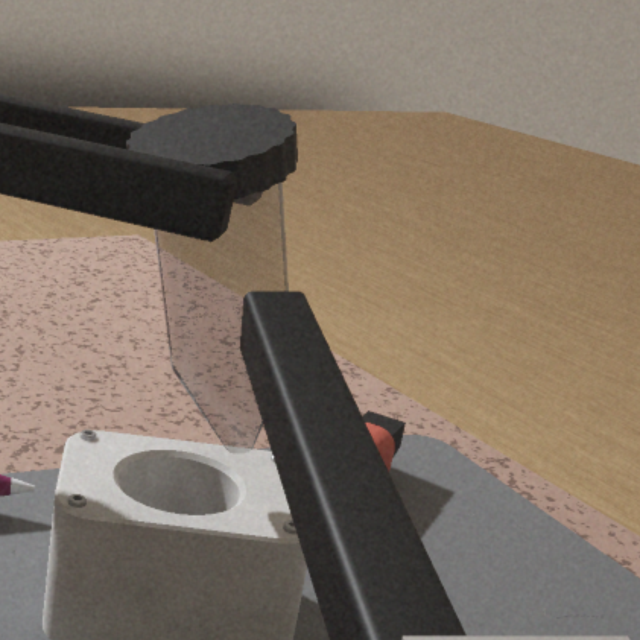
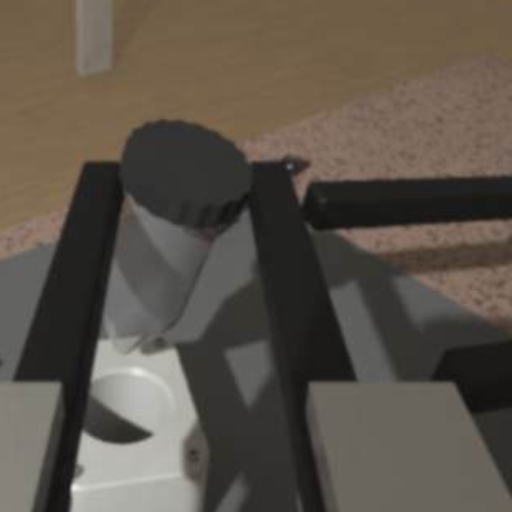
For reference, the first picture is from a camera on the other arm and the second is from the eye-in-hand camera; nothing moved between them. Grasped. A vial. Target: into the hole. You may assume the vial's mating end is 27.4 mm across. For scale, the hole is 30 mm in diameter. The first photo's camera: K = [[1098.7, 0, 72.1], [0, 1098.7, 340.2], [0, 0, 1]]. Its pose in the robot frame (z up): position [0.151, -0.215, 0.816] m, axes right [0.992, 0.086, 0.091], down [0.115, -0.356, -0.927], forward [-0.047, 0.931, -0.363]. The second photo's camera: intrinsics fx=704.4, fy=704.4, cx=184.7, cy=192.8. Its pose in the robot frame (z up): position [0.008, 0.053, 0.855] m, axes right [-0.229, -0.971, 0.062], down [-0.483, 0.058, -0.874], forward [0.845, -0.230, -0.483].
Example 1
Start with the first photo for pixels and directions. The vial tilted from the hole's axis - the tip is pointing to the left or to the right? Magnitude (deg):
right, 12°
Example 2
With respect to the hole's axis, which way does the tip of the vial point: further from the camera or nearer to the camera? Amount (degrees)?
further, 11°
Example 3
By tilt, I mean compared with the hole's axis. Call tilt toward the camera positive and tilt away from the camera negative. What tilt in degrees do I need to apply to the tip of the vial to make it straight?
+11°
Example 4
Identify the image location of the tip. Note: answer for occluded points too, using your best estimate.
x=239, y=445
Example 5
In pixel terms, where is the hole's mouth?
x=179, y=480
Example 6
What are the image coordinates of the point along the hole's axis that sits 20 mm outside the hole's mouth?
x=190, y=406
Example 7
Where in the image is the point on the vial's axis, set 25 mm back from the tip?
x=231, y=356
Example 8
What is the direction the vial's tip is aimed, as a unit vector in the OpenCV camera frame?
[0.15, 0.86, 0.49]
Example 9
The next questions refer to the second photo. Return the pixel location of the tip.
x=123, y=345
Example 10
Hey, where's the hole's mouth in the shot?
x=122, y=403
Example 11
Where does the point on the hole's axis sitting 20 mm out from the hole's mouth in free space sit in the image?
x=124, y=355
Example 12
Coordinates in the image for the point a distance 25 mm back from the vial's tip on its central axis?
x=141, y=295
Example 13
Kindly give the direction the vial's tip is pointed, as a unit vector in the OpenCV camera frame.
[-0.27, 0.74, 0.62]
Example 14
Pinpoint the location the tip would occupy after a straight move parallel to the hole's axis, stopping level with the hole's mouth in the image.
x=122, y=374
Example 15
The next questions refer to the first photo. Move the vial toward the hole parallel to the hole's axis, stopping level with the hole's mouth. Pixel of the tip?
x=232, y=490
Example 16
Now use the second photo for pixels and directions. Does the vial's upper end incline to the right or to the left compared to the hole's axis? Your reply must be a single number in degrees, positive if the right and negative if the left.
+12
